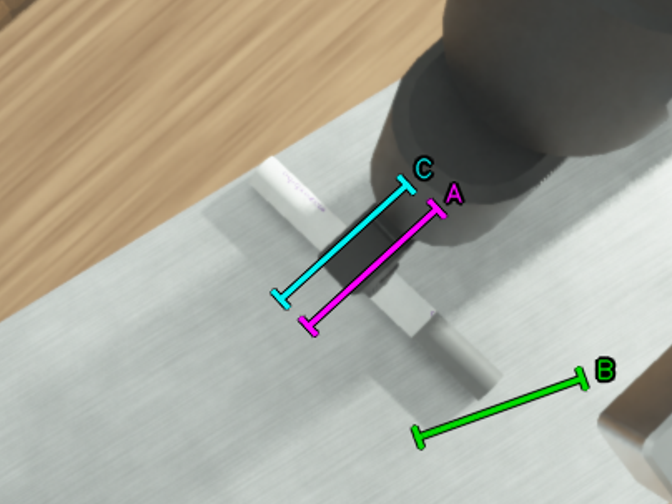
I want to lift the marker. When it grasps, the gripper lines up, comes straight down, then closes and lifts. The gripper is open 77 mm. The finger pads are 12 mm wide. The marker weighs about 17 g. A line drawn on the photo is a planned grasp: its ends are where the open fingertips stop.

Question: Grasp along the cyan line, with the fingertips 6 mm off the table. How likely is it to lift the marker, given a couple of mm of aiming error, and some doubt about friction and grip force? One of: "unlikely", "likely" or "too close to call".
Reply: likely
